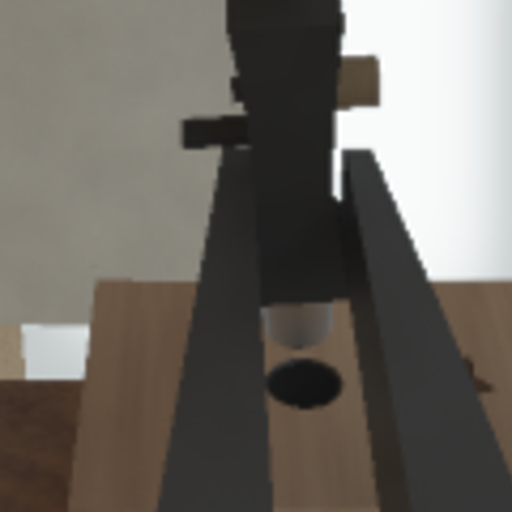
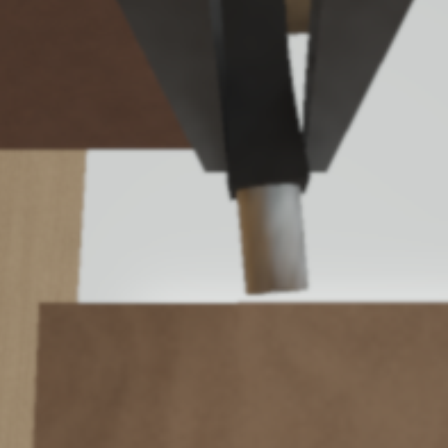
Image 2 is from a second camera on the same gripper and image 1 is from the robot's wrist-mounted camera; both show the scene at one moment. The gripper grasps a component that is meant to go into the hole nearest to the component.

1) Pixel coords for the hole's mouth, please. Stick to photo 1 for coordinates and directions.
(304, 382)
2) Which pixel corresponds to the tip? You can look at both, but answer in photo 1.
(298, 323)
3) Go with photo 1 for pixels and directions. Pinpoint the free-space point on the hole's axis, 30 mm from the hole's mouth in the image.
(315, 209)
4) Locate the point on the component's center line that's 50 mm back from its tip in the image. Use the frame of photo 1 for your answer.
(284, 43)
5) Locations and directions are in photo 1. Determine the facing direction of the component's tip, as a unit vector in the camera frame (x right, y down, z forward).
[0.09, 0.71, 0.70]
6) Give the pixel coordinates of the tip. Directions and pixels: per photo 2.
(277, 293)
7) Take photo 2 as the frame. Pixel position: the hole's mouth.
(284, 340)
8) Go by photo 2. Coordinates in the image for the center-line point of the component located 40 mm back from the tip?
(254, 39)
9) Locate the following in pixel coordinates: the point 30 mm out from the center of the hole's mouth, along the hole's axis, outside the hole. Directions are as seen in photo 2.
(283, 153)
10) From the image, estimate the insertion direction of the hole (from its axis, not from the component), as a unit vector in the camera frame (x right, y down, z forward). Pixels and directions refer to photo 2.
[0.00, 0.98, -0.22]
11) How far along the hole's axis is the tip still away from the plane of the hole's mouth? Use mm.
8 mm
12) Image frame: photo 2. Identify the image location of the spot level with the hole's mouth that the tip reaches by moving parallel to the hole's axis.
(277, 344)
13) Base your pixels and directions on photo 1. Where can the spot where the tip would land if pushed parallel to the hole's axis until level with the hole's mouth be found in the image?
(296, 367)
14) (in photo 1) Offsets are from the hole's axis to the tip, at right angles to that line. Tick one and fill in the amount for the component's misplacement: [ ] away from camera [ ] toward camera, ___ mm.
Away from camera, 3 mm
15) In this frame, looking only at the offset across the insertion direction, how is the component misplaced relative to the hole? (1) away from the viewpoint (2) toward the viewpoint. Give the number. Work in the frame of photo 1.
1
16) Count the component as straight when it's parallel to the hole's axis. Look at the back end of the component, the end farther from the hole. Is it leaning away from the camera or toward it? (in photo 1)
Toward it
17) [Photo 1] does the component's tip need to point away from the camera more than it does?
no
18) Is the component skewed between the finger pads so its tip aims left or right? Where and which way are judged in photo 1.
Right
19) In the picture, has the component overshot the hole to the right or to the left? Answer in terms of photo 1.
It has overshot to the left.
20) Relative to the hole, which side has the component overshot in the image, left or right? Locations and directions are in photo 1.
Left
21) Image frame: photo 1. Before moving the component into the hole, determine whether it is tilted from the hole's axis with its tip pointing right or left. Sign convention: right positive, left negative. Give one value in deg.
3.7
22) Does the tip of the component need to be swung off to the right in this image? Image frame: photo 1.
No.
